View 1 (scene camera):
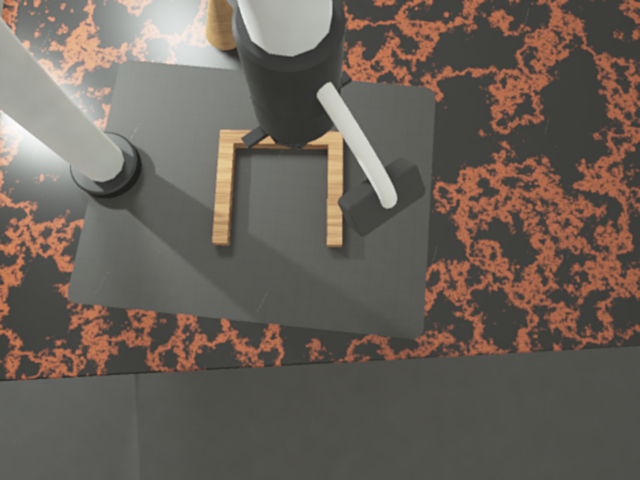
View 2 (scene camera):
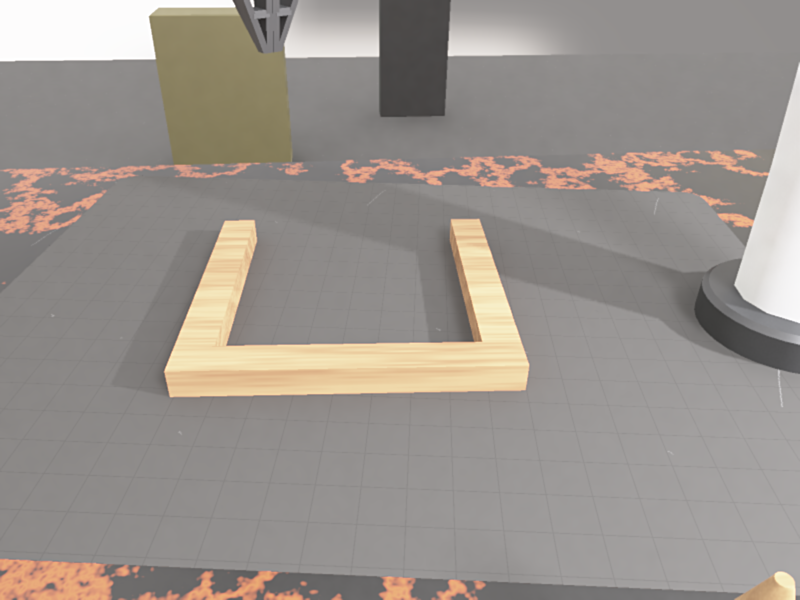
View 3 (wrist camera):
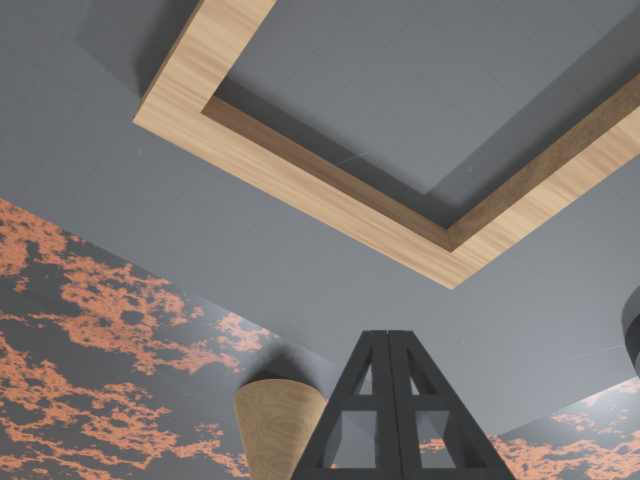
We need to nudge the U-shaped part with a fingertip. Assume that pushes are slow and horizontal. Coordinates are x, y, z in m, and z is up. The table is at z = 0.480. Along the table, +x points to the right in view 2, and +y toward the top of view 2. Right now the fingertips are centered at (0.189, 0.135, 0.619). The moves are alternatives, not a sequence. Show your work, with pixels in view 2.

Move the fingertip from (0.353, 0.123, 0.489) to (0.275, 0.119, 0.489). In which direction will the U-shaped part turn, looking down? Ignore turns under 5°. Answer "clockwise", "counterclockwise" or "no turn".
Center of mass: (351, 311)
Path: (586, 306) to (444, 307)
The line of the push goes through the center of mass.
That leaves almost no lever to turn it.
Answer: no turn

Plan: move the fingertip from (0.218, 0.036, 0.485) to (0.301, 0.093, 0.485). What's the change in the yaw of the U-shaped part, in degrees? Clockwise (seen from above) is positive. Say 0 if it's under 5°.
Center of mass: (351, 311)
Path: (326, 416) to (498, 342)
Looking along the push, its line passes 0.063 m right of the center of mass.
Pushing on the right turns it counterclockwise.
Answer: -15

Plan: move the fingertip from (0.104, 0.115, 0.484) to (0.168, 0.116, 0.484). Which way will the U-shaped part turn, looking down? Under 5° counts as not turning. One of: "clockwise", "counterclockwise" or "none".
Center of mass: (351, 311)
Path: (129, 315) to (249, 316)
The line of the push goes through the center of mass.
That leaves almost no lever to turn it.
Answer: none
